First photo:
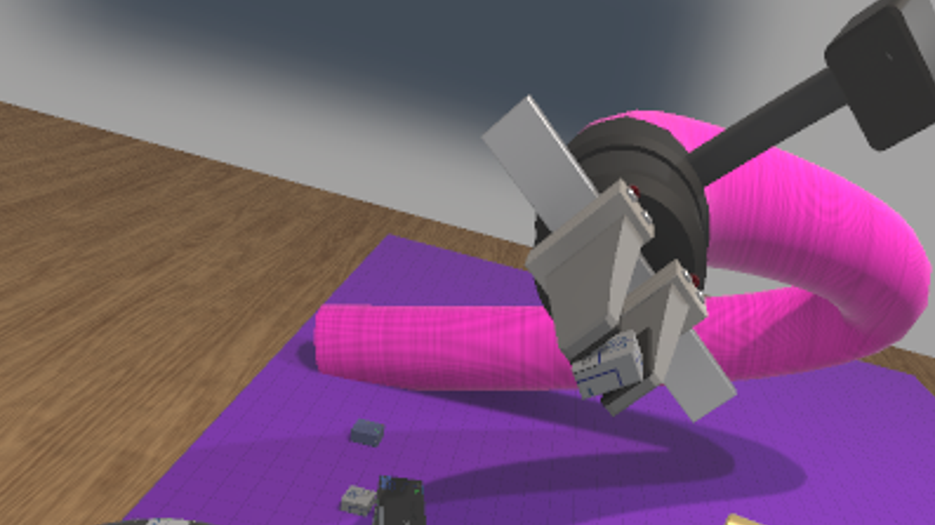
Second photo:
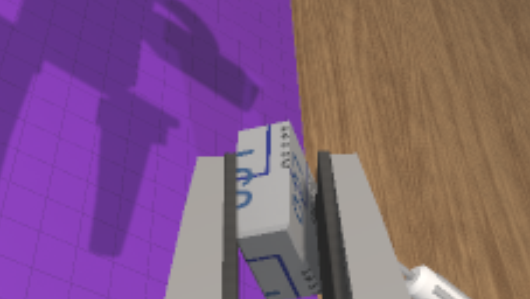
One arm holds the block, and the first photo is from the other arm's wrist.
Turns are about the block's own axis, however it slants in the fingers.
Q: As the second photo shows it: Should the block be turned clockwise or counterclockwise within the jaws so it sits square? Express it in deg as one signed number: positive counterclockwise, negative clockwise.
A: -18

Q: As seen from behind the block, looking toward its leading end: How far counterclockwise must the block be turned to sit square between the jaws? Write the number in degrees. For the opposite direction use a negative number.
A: -18

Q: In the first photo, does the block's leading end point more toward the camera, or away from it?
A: Toward

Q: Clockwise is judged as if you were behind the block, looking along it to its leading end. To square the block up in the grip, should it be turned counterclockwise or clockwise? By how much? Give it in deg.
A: 18° clockwise
